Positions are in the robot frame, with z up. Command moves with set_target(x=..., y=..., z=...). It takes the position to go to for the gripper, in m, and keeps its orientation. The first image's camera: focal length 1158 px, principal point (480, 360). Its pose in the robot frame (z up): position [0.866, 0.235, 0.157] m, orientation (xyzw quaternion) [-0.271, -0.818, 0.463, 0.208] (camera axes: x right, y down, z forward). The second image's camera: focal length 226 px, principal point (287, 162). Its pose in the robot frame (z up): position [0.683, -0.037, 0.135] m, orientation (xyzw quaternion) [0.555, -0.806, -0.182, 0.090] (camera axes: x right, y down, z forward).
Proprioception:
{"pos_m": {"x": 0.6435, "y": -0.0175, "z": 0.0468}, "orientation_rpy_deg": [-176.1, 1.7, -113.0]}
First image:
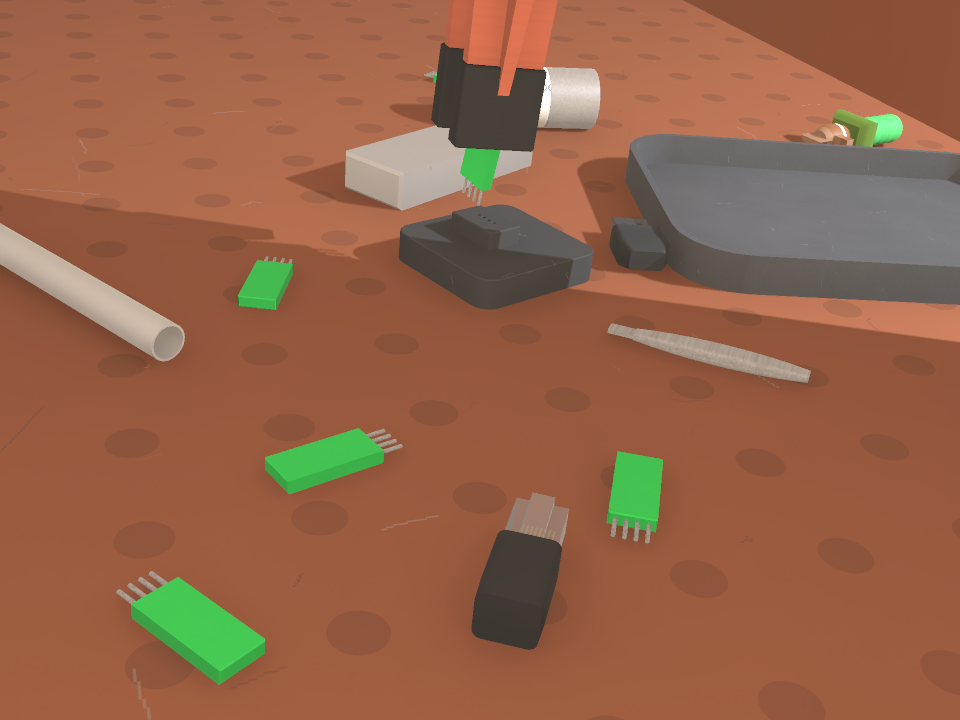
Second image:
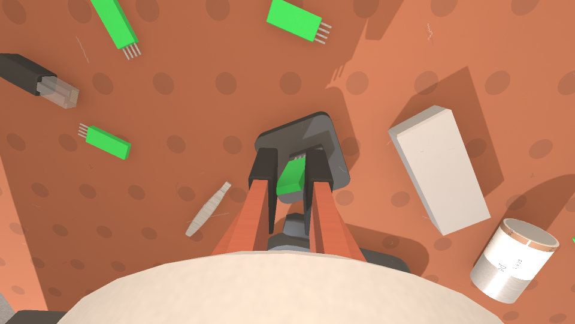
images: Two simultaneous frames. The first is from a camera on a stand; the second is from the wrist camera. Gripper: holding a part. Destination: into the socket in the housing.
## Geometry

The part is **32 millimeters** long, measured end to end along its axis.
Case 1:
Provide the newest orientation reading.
[-176.1, 1.7, -113.0]
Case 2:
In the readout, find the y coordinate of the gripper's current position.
-0.0175
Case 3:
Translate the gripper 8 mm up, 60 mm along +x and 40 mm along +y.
set_target(x=0.7035, y=0.0225, z=0.0548)
